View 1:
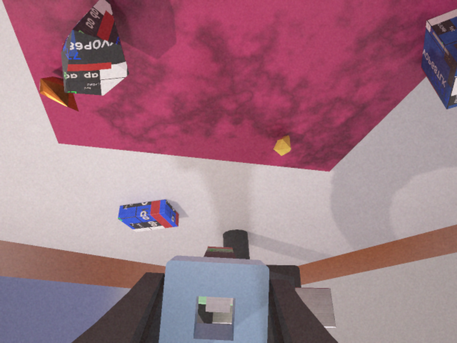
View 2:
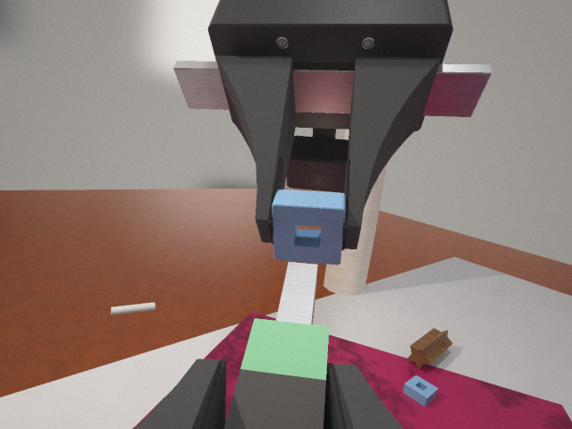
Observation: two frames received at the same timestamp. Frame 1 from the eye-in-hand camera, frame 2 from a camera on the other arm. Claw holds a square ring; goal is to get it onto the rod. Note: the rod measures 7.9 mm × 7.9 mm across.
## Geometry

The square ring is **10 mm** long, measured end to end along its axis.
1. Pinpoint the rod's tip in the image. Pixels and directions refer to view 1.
(218, 299)
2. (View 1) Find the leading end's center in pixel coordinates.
(215, 305)
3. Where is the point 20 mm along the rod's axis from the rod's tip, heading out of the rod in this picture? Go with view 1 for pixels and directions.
(218, 320)
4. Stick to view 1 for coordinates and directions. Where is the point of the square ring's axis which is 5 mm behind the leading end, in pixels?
(215, 311)
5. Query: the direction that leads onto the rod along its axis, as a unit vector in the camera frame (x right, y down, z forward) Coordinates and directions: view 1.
[-0.03, 0.17, 0.98]
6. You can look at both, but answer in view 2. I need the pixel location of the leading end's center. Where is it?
(307, 236)
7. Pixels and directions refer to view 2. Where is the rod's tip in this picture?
(302, 273)
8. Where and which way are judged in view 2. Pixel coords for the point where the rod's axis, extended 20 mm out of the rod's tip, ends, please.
(309, 230)
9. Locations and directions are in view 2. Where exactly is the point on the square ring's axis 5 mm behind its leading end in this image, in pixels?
(308, 227)
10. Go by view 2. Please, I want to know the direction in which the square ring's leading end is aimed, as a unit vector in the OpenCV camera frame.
[-0.15, 0.55, -0.82]
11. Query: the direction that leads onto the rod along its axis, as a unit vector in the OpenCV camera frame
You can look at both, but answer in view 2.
[-0.15, 0.56, -0.82]
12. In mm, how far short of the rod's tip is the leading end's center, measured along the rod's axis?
22.0 mm
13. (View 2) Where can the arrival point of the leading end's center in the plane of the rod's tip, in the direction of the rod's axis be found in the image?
(299, 284)
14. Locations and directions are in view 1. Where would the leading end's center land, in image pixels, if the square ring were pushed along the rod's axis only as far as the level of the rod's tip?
(216, 285)
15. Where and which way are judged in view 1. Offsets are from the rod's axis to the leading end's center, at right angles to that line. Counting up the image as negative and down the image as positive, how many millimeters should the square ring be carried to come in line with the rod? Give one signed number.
+4.1 mm
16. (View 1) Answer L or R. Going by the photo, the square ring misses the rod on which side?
L
